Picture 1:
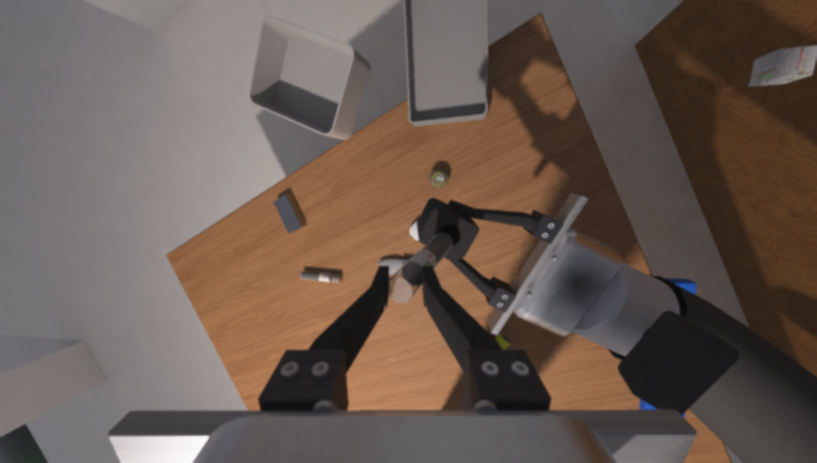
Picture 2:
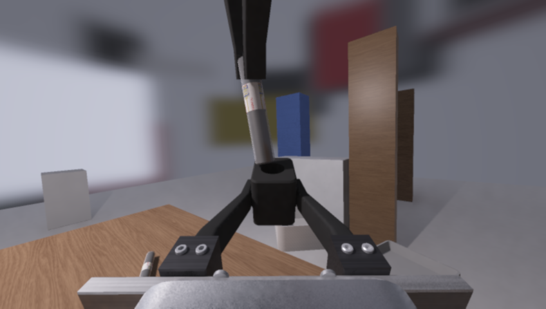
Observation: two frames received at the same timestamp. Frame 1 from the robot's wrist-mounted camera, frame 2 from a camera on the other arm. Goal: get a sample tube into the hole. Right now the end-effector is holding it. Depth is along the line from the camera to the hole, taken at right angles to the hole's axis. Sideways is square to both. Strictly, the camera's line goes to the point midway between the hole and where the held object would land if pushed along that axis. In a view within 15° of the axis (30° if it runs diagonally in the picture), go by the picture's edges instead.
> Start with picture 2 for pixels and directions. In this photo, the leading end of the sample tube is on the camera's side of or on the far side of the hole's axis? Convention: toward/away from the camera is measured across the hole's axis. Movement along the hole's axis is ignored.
far side
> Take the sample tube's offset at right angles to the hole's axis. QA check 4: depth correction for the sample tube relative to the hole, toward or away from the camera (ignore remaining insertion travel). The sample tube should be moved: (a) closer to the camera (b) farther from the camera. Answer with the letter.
a
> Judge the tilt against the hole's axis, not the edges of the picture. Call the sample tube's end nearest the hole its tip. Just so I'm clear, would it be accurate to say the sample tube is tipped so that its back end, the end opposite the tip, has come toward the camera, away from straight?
No
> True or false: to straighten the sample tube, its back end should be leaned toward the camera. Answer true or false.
true
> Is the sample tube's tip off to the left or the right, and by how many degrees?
The right, 9°
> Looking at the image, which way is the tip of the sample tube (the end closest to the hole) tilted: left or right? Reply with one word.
right
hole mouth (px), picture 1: (449, 235)
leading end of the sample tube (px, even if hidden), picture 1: (443, 241)
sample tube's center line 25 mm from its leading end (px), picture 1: (432, 253)
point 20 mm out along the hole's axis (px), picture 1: (454, 245)
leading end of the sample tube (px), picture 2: (265, 163)
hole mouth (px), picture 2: (272, 168)
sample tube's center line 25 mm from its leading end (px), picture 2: (259, 129)
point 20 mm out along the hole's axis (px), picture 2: (272, 141)
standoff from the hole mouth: 0.28 cm
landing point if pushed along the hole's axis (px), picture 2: (265, 166)
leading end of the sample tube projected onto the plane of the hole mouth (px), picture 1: (442, 240)
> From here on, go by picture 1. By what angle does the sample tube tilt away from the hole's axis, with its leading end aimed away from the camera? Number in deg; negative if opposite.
10
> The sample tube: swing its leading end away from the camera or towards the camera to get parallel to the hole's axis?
towards
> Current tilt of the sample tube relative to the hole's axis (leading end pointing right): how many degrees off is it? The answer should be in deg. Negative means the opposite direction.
22
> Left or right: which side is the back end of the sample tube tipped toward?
Left
